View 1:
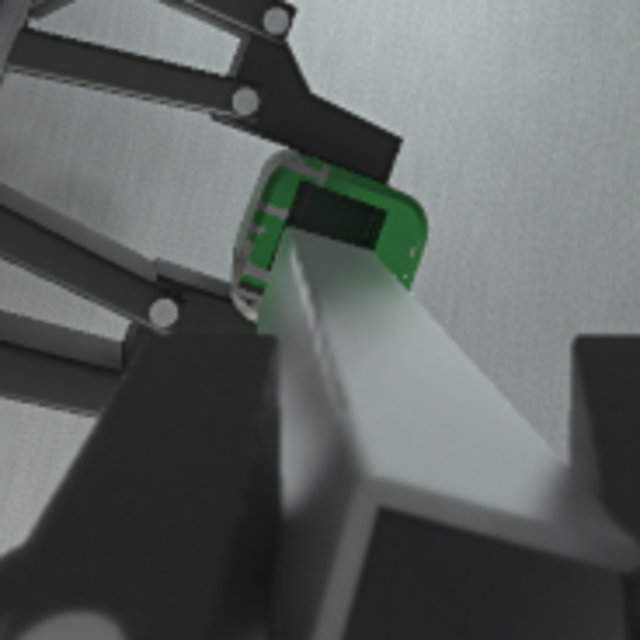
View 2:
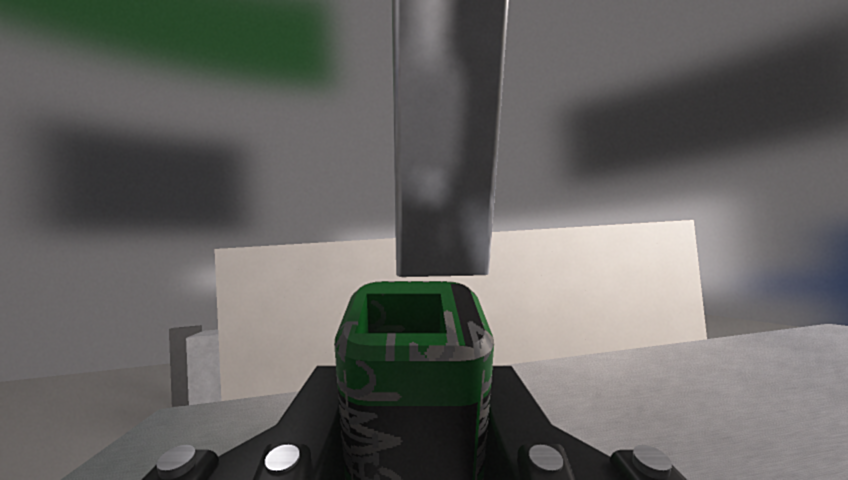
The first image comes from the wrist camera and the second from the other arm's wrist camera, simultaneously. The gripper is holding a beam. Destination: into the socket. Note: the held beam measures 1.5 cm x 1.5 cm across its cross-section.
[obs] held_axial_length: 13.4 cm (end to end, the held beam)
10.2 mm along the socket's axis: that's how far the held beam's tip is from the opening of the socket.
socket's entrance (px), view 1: (328, 240)
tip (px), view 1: (316, 287)
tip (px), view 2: (437, 260)
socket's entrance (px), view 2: (402, 311)
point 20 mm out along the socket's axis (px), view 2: (401, 205)
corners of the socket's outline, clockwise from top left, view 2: (366, 293), (440, 293), (447, 333), (354, 333)
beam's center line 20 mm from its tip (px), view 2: (440, 142)
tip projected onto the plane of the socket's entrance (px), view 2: (436, 311)
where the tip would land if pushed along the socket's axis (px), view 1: (313, 279)
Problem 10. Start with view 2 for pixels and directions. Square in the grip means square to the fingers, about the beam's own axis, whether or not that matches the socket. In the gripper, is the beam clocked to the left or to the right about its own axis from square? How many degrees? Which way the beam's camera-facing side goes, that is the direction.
16° left
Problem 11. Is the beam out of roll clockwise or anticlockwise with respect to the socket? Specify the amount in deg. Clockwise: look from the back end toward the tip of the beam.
3° anticlockwise
